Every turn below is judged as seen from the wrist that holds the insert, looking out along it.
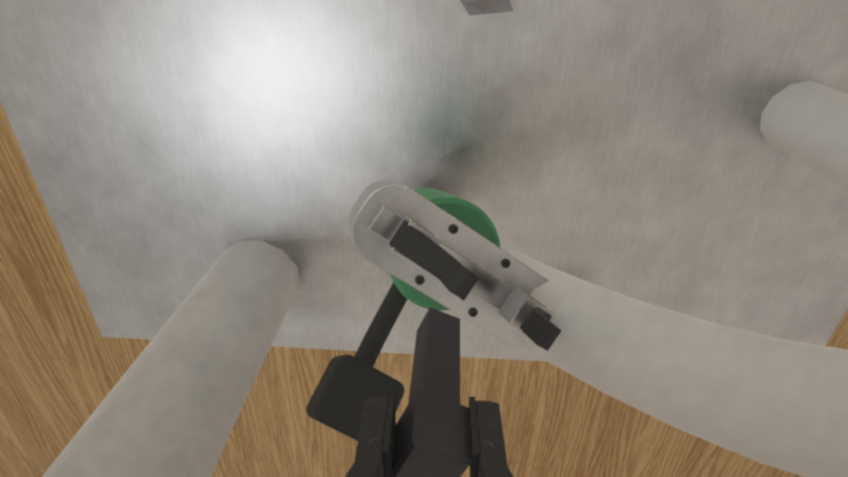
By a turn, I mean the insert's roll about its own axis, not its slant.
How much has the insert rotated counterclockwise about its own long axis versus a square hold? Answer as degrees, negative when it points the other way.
-23
